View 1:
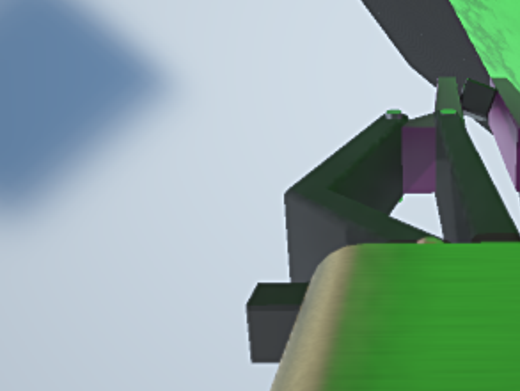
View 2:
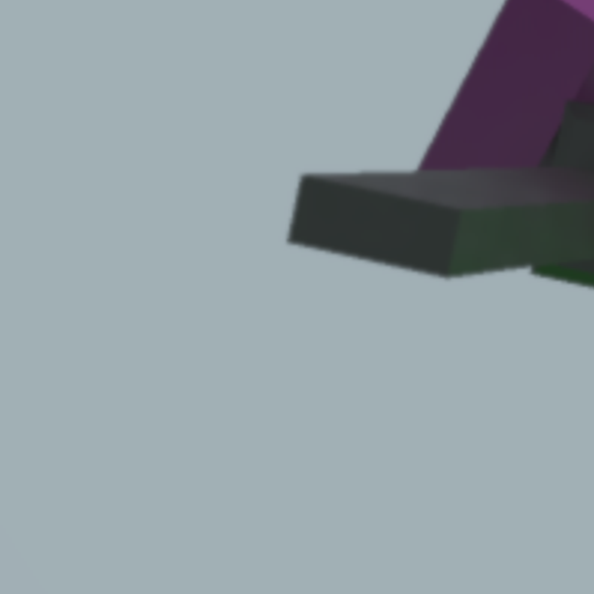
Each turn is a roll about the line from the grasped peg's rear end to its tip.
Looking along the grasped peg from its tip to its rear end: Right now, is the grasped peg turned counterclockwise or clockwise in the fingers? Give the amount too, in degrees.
Counterclockwise, 21 degrees

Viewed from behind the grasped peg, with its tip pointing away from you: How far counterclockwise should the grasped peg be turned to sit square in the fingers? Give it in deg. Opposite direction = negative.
21

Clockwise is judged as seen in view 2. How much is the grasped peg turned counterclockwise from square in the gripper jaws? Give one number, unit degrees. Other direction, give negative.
21

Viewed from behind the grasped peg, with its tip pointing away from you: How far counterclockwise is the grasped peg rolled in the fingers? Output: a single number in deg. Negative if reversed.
-21
